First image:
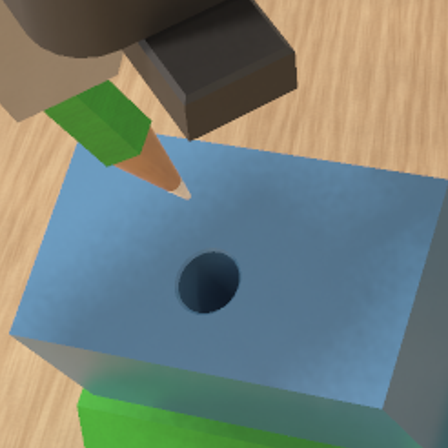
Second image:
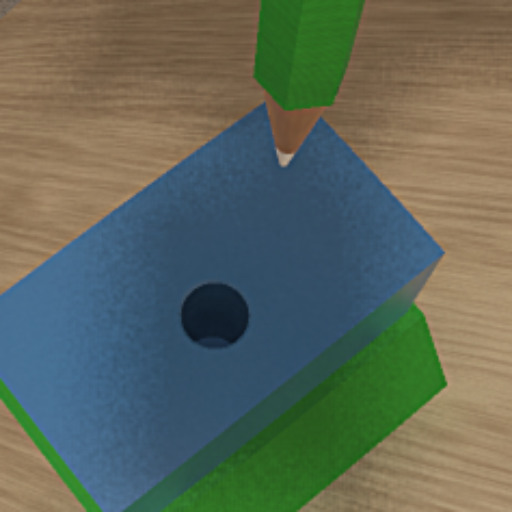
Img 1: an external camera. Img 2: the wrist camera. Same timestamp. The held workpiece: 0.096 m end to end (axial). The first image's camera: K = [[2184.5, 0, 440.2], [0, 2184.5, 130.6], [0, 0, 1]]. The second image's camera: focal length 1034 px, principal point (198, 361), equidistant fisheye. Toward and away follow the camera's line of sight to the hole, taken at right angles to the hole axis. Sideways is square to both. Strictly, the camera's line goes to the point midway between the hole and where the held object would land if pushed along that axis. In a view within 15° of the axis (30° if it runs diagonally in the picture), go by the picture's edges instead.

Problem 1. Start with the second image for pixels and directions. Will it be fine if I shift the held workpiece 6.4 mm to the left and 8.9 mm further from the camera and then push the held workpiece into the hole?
Not yet. That move goes the wrong way. Shift the held workpiece 6.4 mm to the left and 8.9 mm nearer to the camera. Then guide it straight in.
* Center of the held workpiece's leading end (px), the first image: (187, 196)
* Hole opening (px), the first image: (207, 281)
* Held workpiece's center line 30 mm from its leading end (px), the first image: (89, 107)
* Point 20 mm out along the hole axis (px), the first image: (154, 232)
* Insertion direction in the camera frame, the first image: [0.29, 0.41, 0.87]
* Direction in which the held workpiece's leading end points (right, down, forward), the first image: [0.30, 0.39, 0.87]
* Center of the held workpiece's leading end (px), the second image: (283, 162)
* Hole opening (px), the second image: (215, 314)
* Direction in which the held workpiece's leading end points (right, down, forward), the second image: [0.00, 0.23, 0.97]
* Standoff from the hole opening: 33.7 mm
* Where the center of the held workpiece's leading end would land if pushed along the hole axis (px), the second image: (265, 261)
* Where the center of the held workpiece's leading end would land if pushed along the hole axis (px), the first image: (275, 283)
